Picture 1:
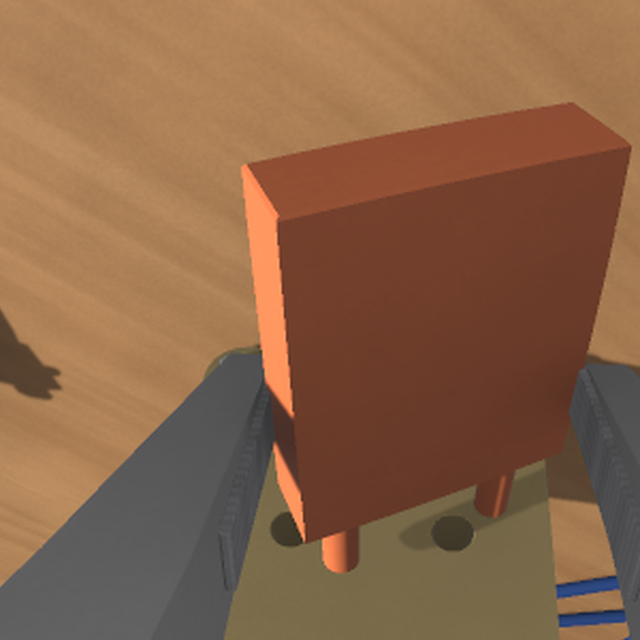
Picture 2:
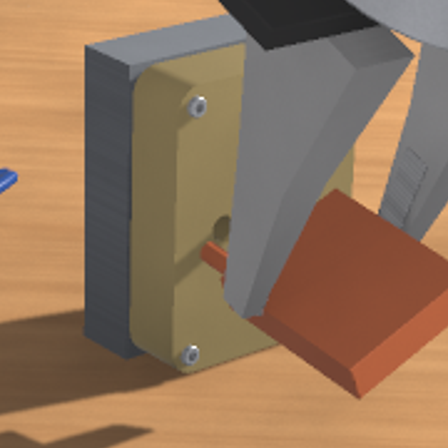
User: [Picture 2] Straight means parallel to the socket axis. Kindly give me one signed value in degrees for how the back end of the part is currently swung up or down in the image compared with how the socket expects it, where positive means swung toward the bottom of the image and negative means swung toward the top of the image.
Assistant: +6°
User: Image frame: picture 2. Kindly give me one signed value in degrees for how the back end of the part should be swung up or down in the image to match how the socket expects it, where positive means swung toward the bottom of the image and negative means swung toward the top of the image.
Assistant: -6°
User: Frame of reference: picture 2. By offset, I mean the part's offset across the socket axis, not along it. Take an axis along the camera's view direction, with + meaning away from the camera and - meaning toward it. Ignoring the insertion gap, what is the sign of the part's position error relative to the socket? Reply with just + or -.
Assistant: -
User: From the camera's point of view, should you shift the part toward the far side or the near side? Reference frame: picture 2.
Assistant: The far side
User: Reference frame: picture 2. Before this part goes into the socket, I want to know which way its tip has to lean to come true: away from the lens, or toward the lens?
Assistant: Away from the lens
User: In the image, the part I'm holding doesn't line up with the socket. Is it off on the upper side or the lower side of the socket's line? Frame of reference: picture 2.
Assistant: lower
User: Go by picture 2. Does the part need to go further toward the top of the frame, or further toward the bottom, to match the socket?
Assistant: Further toward the top
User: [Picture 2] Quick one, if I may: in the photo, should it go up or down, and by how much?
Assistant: Up, 3 mm
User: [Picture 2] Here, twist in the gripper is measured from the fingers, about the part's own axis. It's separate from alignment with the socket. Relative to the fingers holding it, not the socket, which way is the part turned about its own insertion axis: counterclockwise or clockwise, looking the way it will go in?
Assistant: Counterclockwise
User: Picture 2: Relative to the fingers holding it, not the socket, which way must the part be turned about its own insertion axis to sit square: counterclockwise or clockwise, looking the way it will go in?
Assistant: Clockwise
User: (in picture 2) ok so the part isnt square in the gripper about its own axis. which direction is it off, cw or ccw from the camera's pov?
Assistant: ccw
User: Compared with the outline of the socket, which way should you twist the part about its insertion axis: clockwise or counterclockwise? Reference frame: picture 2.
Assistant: Twist it clockwise.
